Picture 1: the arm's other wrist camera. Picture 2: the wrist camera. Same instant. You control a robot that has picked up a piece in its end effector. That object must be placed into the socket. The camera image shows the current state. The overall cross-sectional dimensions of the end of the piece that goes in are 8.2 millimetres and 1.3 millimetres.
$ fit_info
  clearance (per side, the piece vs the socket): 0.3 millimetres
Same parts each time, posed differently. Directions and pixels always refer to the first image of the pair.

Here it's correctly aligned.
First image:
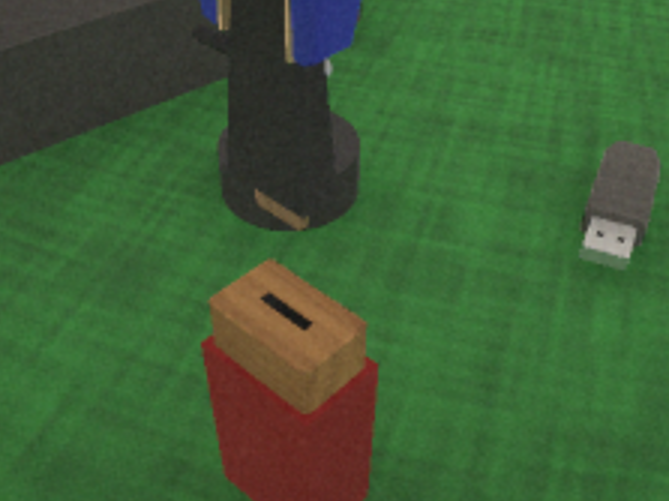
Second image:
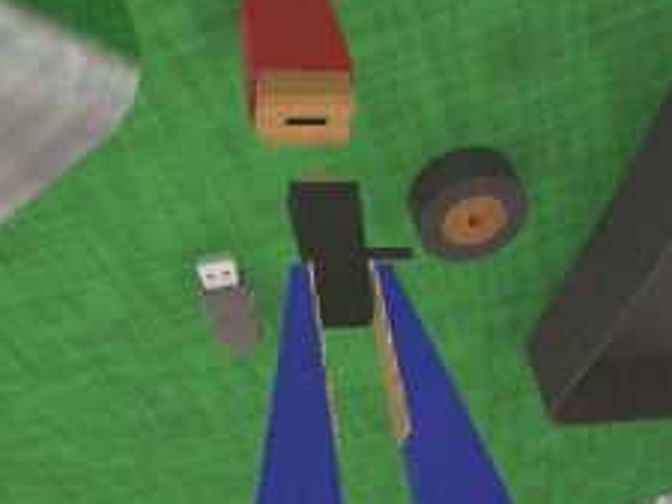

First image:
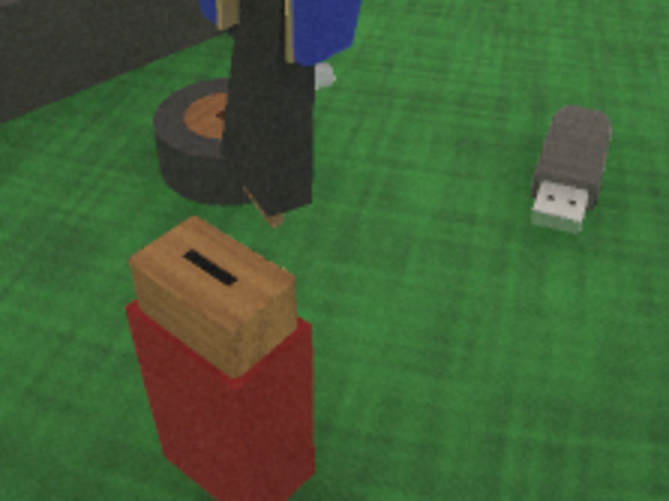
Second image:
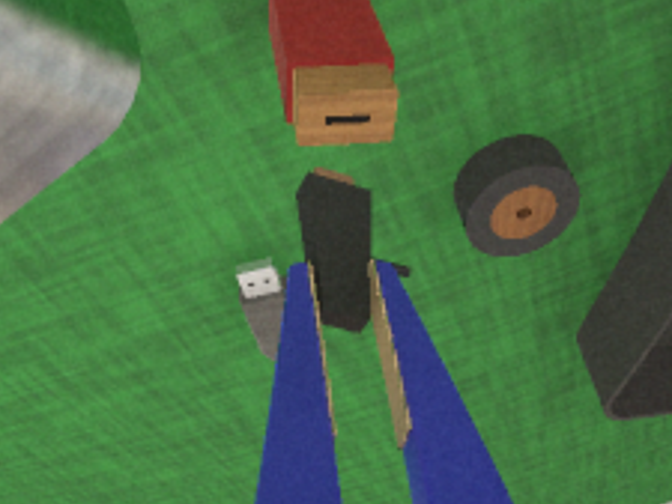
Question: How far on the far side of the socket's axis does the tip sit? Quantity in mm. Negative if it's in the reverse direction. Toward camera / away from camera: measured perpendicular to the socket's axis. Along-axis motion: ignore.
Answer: +1.4

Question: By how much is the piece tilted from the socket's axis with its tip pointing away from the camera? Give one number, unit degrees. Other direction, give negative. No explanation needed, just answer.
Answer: +3

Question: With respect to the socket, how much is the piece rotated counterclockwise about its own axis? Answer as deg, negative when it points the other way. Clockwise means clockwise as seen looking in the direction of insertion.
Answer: -20

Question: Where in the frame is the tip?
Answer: [262, 208]

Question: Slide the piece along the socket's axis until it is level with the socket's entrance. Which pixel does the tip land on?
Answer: [265, 255]

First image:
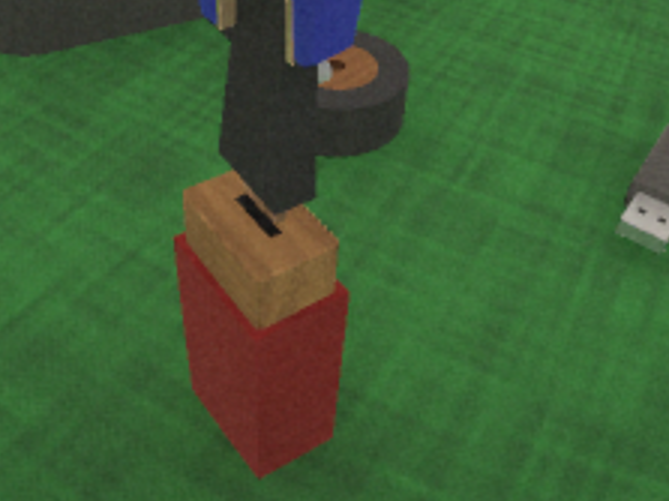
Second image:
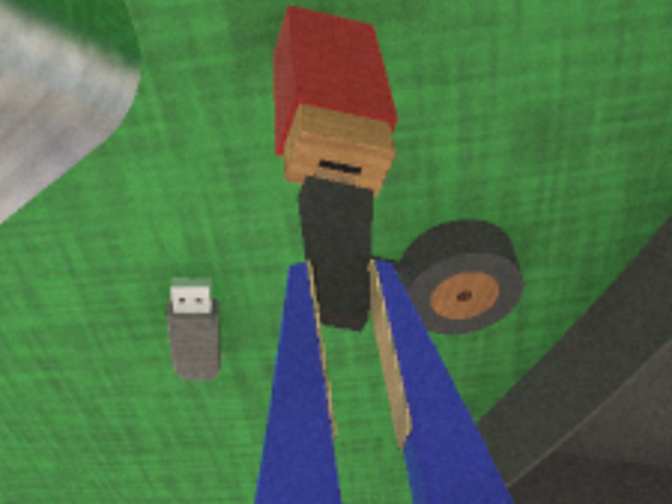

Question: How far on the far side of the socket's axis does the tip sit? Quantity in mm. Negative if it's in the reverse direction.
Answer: -1.3

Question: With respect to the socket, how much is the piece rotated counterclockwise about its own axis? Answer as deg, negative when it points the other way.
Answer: 0

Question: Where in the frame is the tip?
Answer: [263, 205]

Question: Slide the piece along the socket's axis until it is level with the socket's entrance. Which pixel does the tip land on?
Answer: [263, 222]

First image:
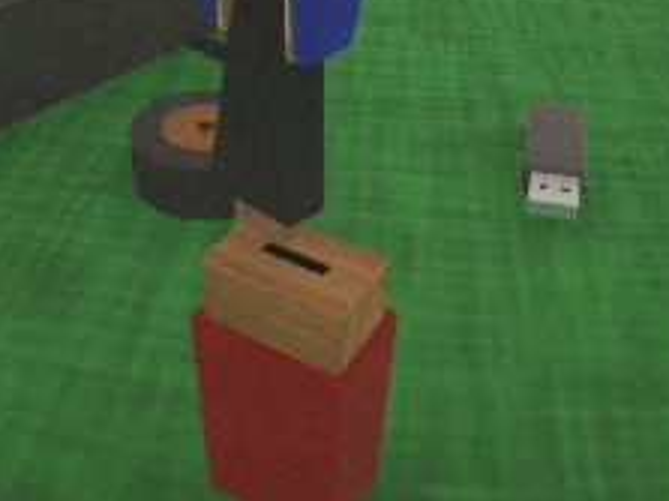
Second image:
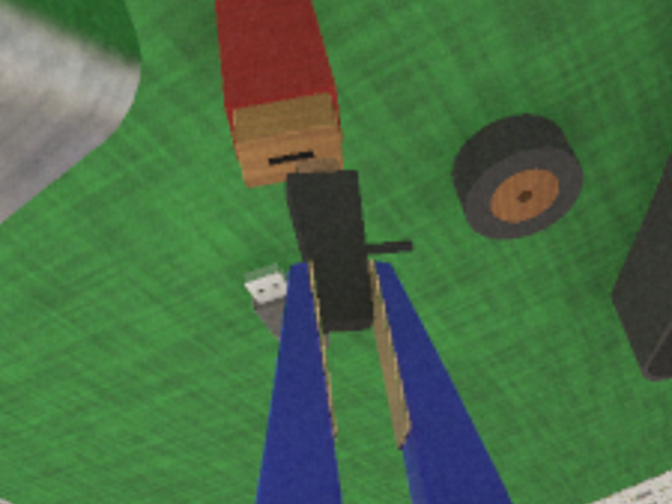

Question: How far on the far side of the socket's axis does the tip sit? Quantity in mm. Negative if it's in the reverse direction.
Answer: +2.4

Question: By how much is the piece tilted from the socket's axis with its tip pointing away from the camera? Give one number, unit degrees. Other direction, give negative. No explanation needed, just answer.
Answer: -5

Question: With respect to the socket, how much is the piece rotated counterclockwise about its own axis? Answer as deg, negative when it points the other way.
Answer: -10

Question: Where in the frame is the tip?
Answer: [263, 232]

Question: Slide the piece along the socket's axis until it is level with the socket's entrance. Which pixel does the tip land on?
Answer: [263, 245]

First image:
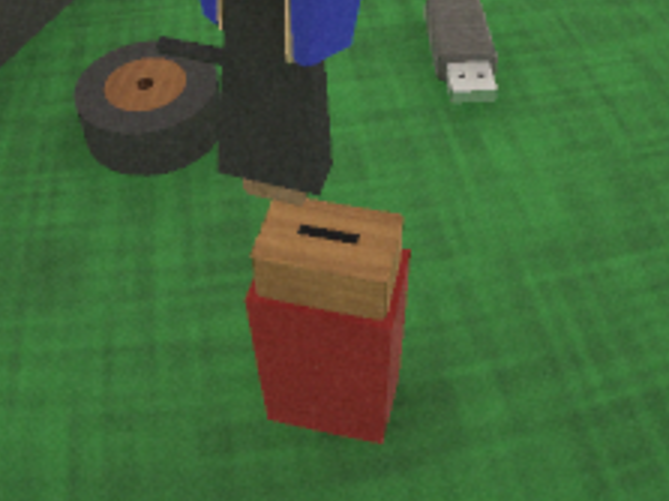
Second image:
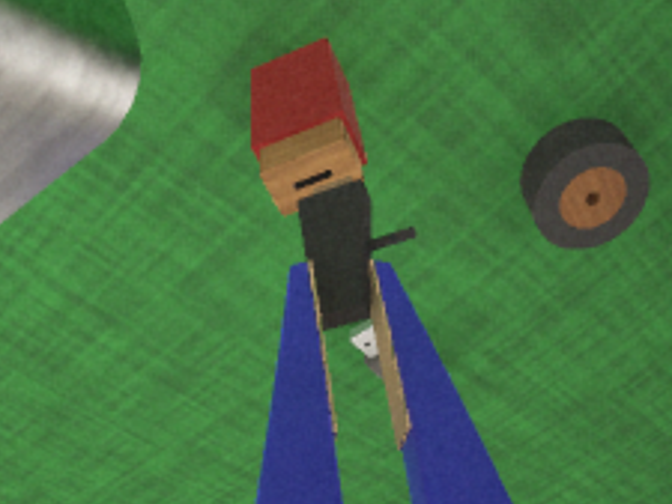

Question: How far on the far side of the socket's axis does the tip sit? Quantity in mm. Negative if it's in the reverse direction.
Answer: -2.8

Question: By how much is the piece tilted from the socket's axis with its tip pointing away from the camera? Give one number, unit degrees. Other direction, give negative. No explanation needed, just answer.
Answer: -1

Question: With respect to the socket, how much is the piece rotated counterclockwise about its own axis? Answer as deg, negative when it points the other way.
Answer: -1

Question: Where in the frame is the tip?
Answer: [275, 196]

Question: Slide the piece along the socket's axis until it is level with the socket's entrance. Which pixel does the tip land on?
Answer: [281, 253]

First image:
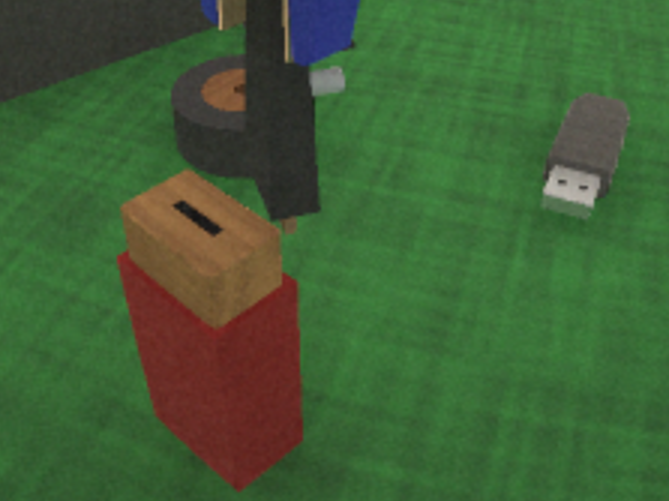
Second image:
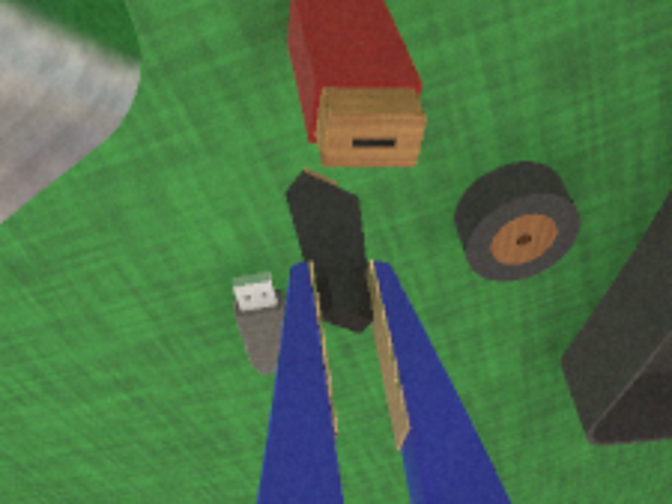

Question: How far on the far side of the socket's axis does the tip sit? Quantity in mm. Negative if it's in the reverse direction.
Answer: -5.4

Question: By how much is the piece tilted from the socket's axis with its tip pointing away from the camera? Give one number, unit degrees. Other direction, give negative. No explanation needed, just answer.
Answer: 0

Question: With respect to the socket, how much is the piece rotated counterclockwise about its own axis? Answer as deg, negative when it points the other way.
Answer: -29

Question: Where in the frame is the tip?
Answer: [282, 215]

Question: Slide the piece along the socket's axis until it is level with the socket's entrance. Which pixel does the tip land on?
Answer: [283, 238]
